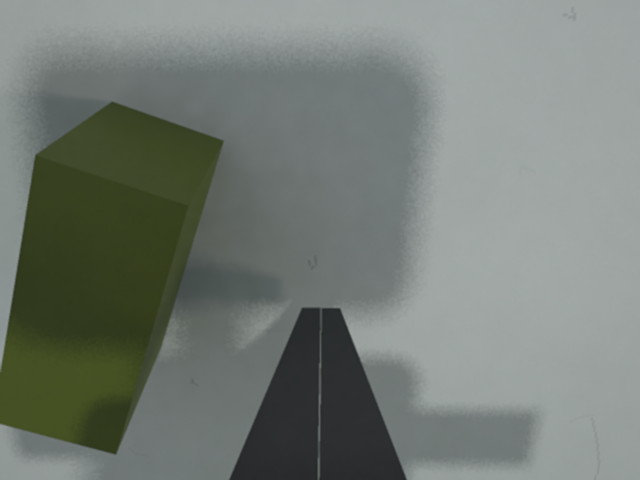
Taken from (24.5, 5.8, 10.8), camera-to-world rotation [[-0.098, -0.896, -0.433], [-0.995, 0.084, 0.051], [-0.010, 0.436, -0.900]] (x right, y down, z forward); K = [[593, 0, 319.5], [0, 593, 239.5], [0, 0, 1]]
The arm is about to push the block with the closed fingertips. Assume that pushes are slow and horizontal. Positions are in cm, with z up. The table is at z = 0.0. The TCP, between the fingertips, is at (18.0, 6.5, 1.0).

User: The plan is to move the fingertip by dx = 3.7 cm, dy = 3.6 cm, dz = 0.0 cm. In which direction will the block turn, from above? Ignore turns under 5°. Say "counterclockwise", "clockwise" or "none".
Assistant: counterclockwise
